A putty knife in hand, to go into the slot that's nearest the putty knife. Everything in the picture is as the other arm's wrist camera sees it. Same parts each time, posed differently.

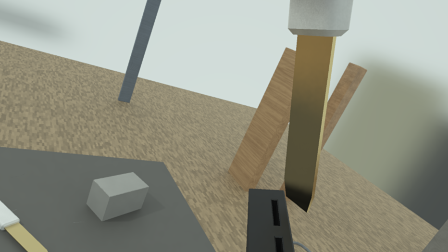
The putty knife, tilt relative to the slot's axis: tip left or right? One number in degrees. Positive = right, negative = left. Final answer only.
0
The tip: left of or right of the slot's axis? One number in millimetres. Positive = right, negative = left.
8.1
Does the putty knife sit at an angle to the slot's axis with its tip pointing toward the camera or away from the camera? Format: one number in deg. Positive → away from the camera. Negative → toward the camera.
0
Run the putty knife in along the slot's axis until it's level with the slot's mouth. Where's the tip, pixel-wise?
(295, 210)
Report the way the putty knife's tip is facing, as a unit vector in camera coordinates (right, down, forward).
[-0.01, 0.93, 0.37]
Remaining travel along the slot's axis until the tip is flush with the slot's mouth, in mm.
3.4 mm

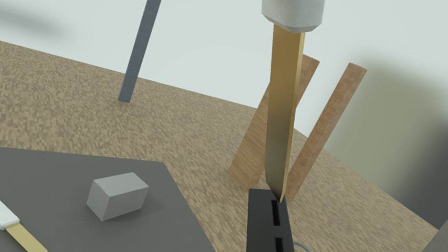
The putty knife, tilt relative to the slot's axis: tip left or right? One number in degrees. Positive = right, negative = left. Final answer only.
-1
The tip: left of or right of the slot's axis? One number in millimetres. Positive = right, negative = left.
-1.8
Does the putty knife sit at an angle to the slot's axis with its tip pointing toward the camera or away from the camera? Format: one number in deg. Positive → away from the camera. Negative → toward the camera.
13
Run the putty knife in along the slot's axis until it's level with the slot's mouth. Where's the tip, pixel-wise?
(271, 209)
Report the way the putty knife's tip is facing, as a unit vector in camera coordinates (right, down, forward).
[0.03, 0.83, 0.56]
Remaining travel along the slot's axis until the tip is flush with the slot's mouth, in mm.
8.5 mm

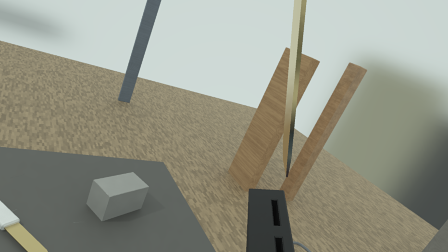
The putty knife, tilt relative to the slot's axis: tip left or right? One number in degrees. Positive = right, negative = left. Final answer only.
0
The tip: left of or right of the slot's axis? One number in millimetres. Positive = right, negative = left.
2.2
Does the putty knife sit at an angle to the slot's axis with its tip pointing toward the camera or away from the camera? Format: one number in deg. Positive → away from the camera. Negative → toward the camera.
4
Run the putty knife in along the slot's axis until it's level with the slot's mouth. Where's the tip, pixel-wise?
(280, 218)
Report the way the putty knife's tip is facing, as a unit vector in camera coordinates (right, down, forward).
[0.01, 0.90, 0.43]
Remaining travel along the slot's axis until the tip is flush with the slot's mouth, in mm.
23.0 mm
